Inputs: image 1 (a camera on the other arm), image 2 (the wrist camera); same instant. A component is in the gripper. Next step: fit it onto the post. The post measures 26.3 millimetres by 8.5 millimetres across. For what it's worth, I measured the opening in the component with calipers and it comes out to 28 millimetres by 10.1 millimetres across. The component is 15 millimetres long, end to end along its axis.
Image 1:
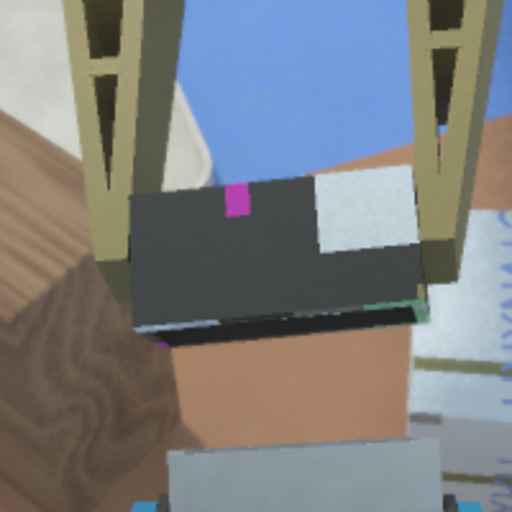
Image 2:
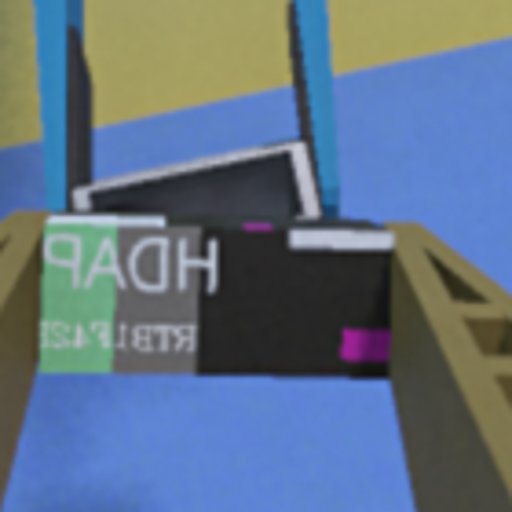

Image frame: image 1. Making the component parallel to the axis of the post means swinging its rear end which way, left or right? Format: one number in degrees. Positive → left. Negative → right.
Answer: -1
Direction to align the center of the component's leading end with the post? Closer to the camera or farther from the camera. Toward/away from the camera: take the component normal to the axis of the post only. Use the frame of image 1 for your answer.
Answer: closer
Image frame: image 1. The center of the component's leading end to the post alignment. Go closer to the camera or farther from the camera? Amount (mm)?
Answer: closer, 8.6 mm
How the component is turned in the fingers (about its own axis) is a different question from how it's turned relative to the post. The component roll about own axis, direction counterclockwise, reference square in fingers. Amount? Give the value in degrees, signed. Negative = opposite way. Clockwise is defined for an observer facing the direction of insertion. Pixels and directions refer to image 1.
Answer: 0
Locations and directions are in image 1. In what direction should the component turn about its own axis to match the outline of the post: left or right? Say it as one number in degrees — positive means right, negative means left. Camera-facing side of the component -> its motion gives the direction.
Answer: 14
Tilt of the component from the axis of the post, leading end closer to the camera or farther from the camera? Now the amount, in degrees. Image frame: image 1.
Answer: closer, 8°
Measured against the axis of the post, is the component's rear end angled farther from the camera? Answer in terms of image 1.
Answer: yes
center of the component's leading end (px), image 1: (286, 327)
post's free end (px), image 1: (300, 445)
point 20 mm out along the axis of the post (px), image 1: (290, 245)
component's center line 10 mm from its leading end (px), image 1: (280, 237)
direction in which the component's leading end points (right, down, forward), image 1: [0.07, 0.94, -0.34]
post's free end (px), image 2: (196, 203)
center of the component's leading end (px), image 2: (212, 279)
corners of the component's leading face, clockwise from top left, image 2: (59, 209), (367, 218), (363, 349), (54, 341)
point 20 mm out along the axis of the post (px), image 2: (193, 187)
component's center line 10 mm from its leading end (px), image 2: (215, 293)
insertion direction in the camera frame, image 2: [0.00, 0.20, 0.98]
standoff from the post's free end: 12.0 mm
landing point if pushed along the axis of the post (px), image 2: (212, 281)
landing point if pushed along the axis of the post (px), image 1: (291, 441)
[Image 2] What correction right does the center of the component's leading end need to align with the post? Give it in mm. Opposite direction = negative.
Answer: -1.8
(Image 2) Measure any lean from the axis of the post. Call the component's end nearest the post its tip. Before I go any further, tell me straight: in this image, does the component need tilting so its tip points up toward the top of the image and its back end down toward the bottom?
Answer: No
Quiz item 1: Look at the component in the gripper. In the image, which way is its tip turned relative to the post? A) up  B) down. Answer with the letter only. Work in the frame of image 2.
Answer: A
